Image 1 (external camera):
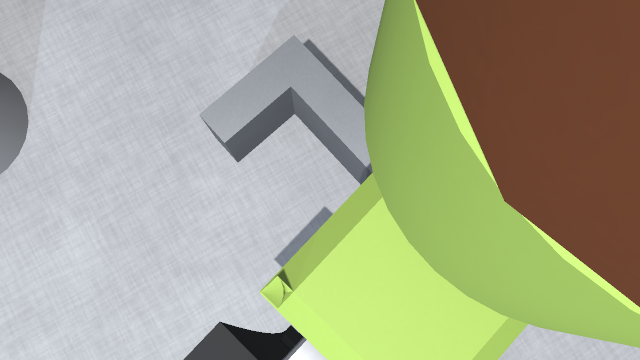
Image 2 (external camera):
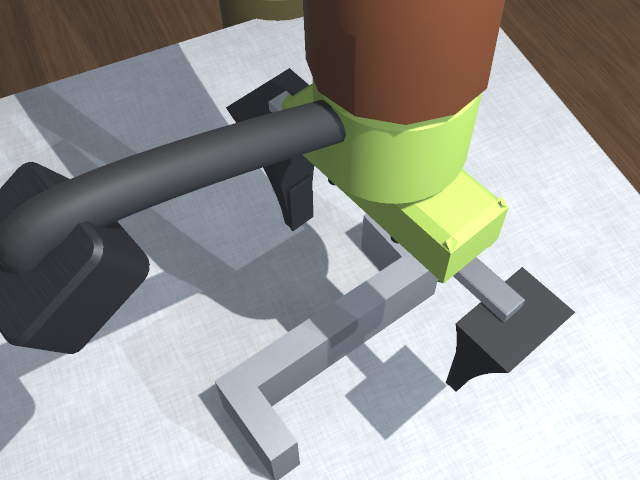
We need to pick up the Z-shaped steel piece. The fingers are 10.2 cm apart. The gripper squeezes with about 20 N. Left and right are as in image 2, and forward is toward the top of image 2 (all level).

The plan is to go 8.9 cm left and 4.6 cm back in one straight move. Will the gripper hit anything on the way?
No.
